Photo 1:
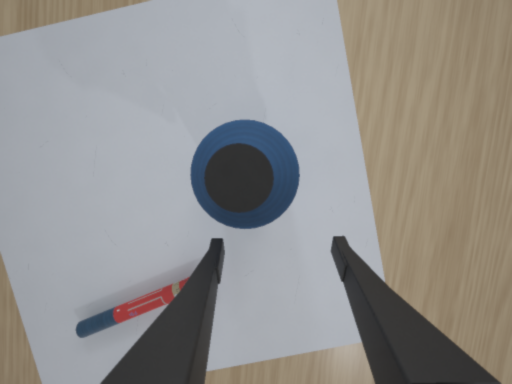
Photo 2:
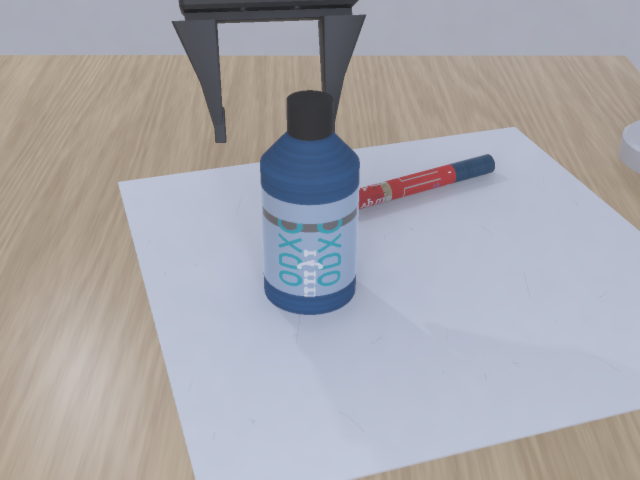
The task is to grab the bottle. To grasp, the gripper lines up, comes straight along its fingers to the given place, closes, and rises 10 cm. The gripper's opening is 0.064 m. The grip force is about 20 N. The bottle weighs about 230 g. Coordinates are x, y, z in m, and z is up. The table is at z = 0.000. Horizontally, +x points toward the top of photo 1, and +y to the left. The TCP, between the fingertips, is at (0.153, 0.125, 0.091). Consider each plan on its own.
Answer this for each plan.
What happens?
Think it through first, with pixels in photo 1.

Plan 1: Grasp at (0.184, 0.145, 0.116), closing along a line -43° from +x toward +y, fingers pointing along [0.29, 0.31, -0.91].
Open fingertips: (199, 243) and (287, 148)
Their height above the table: 0.116 m
Way in: clear.
The fingers overlap it by 0.022 m from their tips.
Width at the pads: 0.026 m
Once gripped, the pads press on it about 10° from head-on.
Weight: about 230 g
Center of mass: (248, 173)
The pads can hold that.
Answer: It's held firmly, and lifts cleanly.

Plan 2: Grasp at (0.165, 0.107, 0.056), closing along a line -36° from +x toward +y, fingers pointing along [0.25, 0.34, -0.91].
Open fingertips: (273, 247) and (326, 177)
Their height above the table: 0.056 m
Way in: clear.
Between the pads: nothing. They close 0.013 m to the side of it.
Answer: The fingers miss it, and close on air.

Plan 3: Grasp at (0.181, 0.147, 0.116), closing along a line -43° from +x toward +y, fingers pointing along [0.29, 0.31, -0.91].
Open fingertips: (194, 249) and (282, 154)
Their height above the table: 0.116 m
Way in: clear.
The fingers overlap it by 0.022 m from their tips.
Width at the pads: 0.027 m
Once gripped, the pads press on it about 15° from head-on.
Weight: about 230 g
Center of mass: (248, 173)
The pads can hold that.
Answer: It's held firmly, and lifts cleanly.
